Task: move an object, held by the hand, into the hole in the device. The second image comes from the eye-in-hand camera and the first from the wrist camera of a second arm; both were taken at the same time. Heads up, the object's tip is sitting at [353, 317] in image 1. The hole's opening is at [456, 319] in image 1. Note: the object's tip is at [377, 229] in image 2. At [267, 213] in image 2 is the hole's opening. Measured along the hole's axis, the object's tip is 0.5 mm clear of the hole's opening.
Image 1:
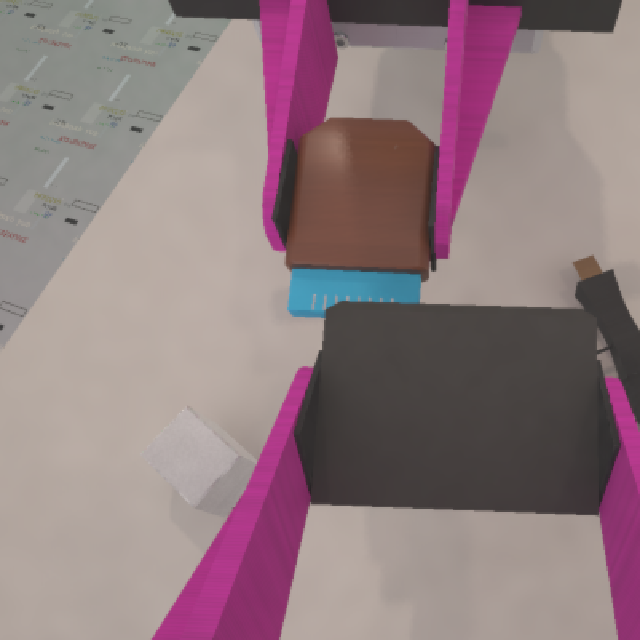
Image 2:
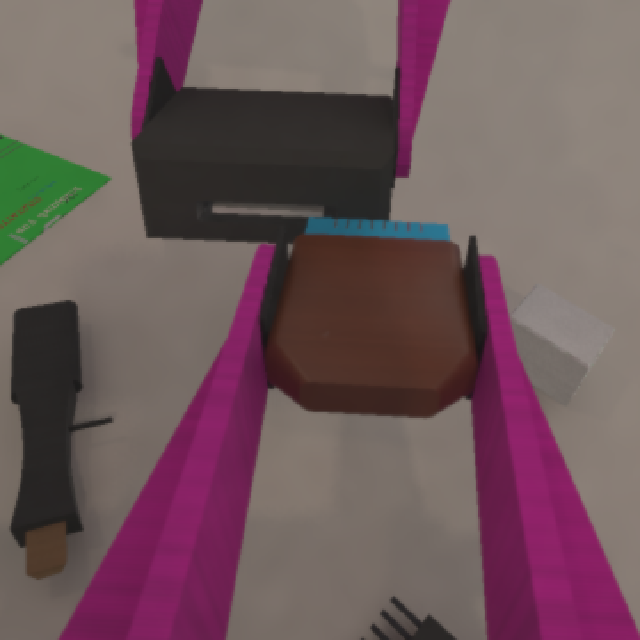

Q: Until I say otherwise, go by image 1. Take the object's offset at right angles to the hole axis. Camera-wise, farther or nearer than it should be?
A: Farther
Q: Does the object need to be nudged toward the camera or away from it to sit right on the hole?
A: Toward it
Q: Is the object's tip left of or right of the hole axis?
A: Left
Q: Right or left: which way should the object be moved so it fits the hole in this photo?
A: right
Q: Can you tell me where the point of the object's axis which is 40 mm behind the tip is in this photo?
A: [368, 154]
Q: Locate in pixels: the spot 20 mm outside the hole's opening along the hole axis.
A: [460, 232]
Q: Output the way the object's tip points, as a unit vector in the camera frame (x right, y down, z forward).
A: [-0.06, 0.98, -0.20]
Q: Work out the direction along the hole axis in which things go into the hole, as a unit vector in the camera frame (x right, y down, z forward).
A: [-0.04, 0.98, -0.17]
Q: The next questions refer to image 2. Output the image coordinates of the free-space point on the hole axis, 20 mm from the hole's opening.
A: [249, 266]
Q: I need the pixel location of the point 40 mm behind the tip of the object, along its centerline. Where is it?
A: [370, 364]
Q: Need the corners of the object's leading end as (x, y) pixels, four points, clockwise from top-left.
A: [308, 216], [448, 223], [446, 241], [309, 234]
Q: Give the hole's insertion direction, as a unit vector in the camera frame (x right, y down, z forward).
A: [0.02, -0.51, 0.86]
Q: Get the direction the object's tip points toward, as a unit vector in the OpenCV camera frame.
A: [0.04, -0.53, 0.85]
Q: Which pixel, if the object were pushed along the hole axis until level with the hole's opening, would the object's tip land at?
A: [377, 228]
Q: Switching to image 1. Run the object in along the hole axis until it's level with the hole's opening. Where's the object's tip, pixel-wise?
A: [353, 319]
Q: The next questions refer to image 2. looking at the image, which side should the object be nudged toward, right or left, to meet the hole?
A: left
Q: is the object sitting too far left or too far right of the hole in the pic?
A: too far right
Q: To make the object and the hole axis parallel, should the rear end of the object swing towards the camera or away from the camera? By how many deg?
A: Towards, 2°
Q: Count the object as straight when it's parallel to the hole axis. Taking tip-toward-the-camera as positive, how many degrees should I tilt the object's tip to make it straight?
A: -2 degrees
